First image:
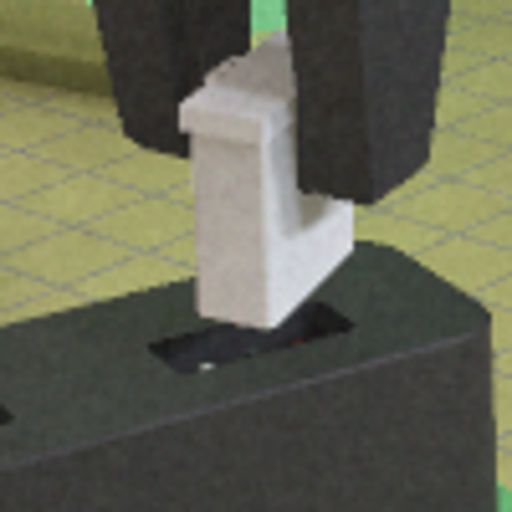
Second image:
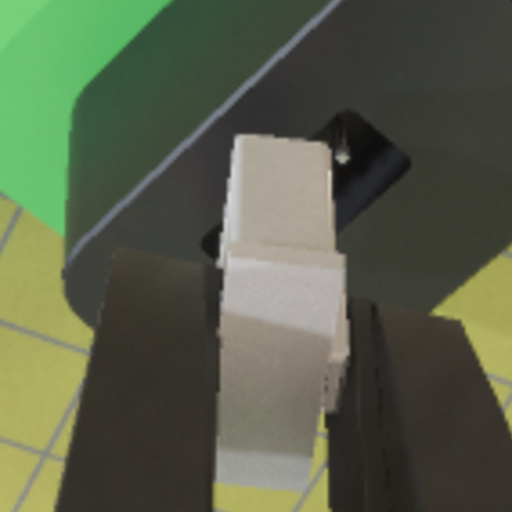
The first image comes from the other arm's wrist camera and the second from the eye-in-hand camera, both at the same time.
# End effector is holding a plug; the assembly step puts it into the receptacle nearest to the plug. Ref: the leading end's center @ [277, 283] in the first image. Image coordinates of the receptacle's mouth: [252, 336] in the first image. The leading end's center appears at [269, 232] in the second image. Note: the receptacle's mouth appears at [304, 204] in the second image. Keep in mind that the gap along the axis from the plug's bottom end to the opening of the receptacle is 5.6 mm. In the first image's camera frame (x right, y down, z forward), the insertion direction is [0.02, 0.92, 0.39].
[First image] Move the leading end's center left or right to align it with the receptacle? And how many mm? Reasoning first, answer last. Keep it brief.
Leading end at [277, 283], receptacle at [252, 336]
Gap along the axis ≈ 5.6 mm
Pushed straight in, it lands at [282, 345]
Its miss has a component of 29.1 px right
Scale that way ≈ 12.21 px/mm
Offset = 29.1 / 12.21 = 2.4 mm
Answer: left, 2.4 mm
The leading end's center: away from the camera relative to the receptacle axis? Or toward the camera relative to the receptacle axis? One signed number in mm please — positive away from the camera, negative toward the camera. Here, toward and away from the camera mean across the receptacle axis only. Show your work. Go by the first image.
The first image: leading end at [277, 283], receptacle at [252, 336]
The second image: leading end at [269, 232], receptacle at [304, 204]
Let g be the gap along the axis, d the offset away from the first image's camera, and s the offset to the right in the first image
s ≈ 2.4 mm
In the first image it looks 4.1 mm out along the axis: 0.91 g + 0.41 d = 4.1
In the second image it looks 1.6 mm out along the axis: 0.54 g + 0.82 d + 0.19 s = 1.6
Solving: g = 5.5 mm, d = -2.2 mm
Answer: -2.2
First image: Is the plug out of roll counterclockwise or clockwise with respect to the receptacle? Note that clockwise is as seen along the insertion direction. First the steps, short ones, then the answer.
Across its leading end, its midline runs from [240, 276] to [314, 291]
Matched to the receptacle, that would run from [259, 267] to [296, 300]
So it's rolled about 37° counterclockwise
Answer: counterclockwise
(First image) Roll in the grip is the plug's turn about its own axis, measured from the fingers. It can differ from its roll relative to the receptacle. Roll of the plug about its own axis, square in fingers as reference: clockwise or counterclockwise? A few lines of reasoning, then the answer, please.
Across its leading end, its midline runs from [240, 276] to [314, 291]
Square in the fingers, that would run from [243, 274] to [312, 293]
So it's rolled about 7° counterclockwise
Answer: counterclockwise
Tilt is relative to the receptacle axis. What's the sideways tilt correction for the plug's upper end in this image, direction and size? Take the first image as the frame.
Left, 2°
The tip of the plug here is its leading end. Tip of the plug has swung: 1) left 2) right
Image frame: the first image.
1
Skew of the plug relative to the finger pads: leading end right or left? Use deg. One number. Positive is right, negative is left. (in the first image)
0
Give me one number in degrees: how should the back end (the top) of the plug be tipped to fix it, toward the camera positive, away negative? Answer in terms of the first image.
-4°
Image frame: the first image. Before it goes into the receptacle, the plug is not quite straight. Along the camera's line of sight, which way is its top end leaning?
Toward the camera
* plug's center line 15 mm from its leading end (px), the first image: [273, 115]
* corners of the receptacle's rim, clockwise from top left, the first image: [142, 344], [319, 298], [360, 327], [180, 376]
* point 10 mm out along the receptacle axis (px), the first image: [243, 224]
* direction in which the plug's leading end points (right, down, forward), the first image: [-0.04, 0.89, 0.45]
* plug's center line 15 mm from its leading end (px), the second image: [269, 348]
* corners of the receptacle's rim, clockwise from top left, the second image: [194, 245], [347, 104], [417, 163], [264, 298]
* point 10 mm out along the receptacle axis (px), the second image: [316, 280]
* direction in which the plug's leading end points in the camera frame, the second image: [0.00, -0.50, 0.87]
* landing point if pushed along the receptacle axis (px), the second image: [264, 191]
